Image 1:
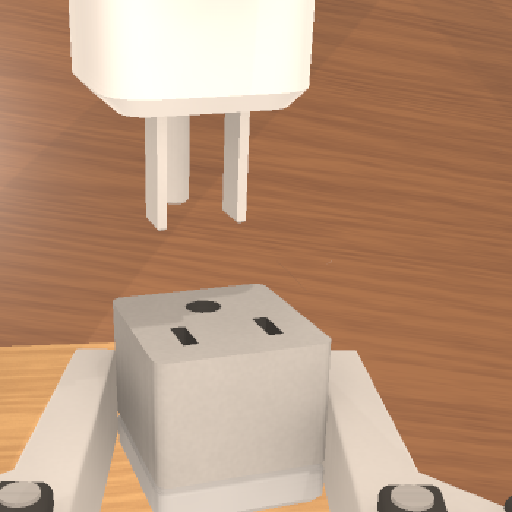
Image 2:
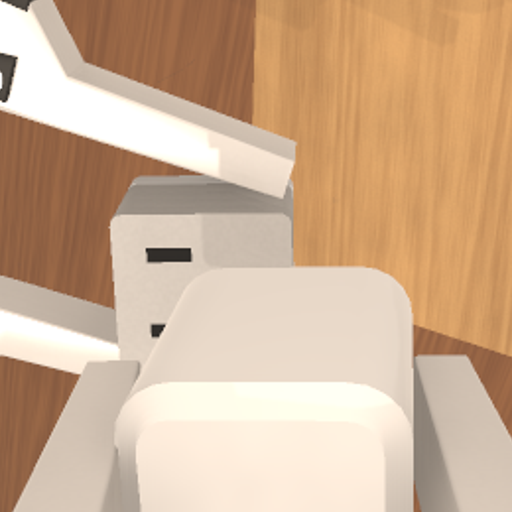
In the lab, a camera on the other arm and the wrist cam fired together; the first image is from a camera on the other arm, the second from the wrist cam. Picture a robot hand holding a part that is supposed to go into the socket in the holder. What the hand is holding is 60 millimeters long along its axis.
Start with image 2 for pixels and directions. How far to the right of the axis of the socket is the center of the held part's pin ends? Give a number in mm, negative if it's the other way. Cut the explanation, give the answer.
+17

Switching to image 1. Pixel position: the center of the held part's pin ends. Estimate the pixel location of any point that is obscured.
(185, 211)

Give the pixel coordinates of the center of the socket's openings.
(215, 319)

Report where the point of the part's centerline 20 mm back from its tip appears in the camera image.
(186, 82)

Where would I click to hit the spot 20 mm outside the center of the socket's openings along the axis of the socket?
(215, 185)

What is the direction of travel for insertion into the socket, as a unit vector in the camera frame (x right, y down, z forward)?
[0.01, 0.92, 0.38]

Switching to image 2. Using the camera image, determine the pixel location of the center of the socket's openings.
(203, 293)

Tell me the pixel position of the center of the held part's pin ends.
(308, 323)

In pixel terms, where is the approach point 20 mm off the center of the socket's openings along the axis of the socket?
(192, 340)

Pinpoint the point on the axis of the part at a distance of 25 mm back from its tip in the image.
(293, 392)

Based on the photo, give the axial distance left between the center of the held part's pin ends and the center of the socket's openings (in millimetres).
13

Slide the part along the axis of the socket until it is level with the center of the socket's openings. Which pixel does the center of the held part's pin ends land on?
(308, 295)

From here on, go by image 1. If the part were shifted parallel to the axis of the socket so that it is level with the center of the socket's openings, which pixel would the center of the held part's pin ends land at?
(186, 285)
